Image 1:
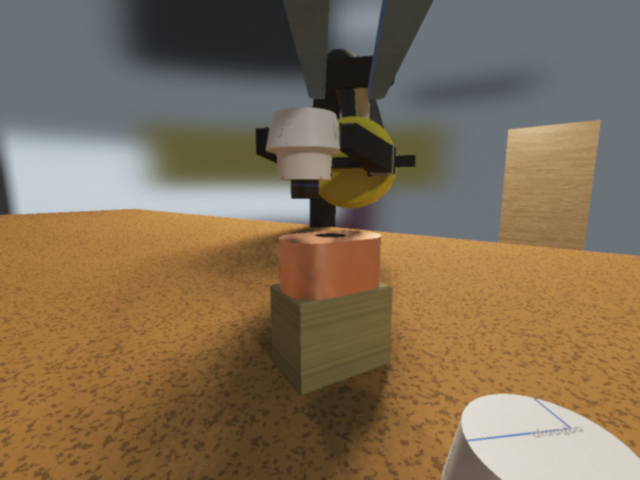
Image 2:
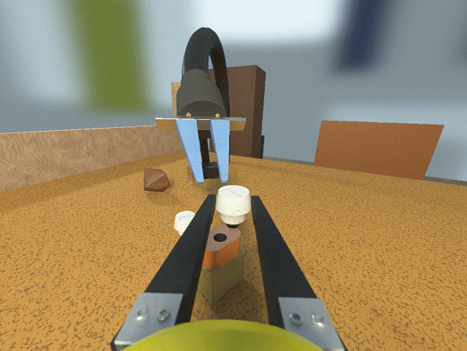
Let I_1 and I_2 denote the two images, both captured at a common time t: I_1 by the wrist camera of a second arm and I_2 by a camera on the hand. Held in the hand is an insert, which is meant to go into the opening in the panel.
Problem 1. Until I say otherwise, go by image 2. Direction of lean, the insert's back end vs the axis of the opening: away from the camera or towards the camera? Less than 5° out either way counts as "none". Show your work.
If it were straight, the insert would be seen about 56° from end-on
It's seen about 55° from end-on
Its back end leans 56 - 55 = 1° towards the camera, so its leading end points away from the camera
=> none

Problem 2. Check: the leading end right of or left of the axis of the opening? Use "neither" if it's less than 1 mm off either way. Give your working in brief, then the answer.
Leading end at (232, 224), opening at (220, 237)
Gap along the axis ≈ 16.5 mm
Pushed straight in, it lands at (232, 238)
Its miss has a component of 12.1 px right
Scale that way ≈ 0.97 px/mm
Offset = 12.1 / 0.97 = 12.5 mm
=> Right
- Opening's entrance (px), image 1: (330, 235)
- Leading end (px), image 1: (304, 198)
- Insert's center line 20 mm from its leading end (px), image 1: (304, 154)
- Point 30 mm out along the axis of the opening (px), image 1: (330, 168)
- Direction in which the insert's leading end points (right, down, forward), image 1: [0.00, 0.99, 0.15]
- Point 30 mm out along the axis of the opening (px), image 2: (220, 211)
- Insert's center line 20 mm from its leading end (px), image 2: (233, 207)
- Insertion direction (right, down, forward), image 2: [-0.03, 0.95, 0.32]
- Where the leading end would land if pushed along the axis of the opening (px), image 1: (305, 234)

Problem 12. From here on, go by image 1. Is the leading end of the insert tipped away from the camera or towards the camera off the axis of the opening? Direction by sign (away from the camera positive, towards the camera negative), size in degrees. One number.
-1

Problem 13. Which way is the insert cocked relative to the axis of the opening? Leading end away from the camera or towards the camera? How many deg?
1° towards
